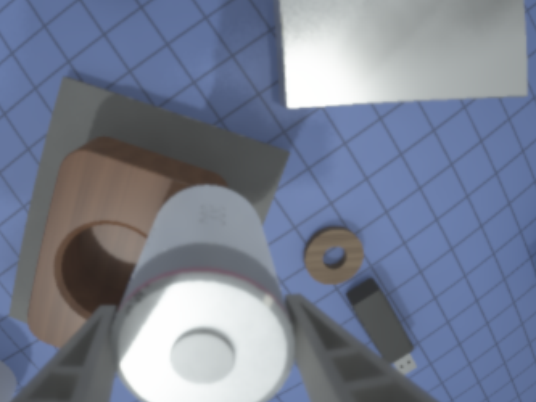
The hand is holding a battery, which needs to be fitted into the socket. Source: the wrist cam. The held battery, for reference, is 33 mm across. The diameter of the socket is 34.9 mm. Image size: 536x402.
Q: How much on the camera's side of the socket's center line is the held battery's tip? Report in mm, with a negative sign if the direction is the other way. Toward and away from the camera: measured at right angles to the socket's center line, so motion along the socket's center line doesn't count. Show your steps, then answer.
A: Tip at [207, 238], socket at [111, 277]
Gap along the axis ≈ 3.0 mm
Pushed straight in, it lands at [207, 235]
Its miss has a component of 68.7 px toward the camera
Scale that way ≈ 2.91 px/mm
Offset = 68.7 / 2.91 = 23.6 mm
So: 23.6

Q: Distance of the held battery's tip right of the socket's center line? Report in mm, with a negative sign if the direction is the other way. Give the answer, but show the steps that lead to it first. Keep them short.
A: Tip at [207, 238], socket at [111, 277]
Gap along the axis ≈ 3.0 mm
Pushed straight in, it lands at [207, 235]
Its miss has a component of 81.0 px right
Scale that way ≈ 3.24 px/mm
Offset = 81.0 / 3.24 = 25.0 mm
So: 25.0
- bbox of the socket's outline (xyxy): [59, 226, 164, 323]
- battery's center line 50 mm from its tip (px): [203, 324]
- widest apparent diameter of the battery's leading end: 111 px
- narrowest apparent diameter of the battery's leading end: 103 px
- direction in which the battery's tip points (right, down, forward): [-0.02, -0.16, 0.99]
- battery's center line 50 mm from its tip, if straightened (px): [203, 328]
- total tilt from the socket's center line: 1°
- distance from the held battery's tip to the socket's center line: 34.4 mm
